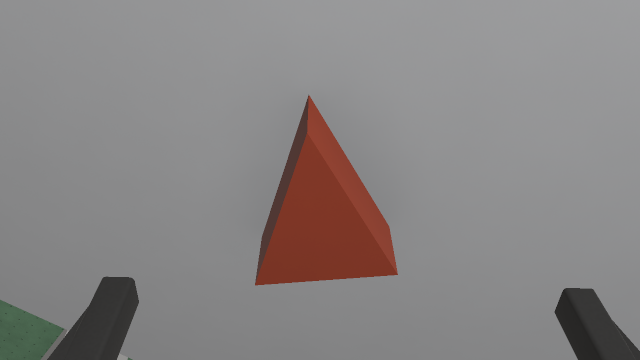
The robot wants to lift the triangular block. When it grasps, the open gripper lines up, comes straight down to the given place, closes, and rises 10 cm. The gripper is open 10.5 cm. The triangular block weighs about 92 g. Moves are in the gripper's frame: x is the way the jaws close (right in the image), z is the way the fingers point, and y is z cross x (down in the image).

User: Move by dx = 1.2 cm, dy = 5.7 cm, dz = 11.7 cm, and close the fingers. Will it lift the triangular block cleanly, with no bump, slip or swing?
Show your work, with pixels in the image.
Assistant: Open fingertips: [248, 203] and [460, 209]
Their height above the table: 1.0 cm
Way in: clear.
The fingers overlap it by 2.7 cm from their tips.
Width at the pads: 5.3 cm
Once gripped, the pads press on it about 25° from head-on.
Weight: about 92 g
Center of mass: [320, 212], 0.3 cm horizontally from the middle of where it's gripped
The pads can hold that.
Answer: Yes

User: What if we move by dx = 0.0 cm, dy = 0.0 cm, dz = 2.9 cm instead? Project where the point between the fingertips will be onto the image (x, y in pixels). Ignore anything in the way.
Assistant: [344, 224]
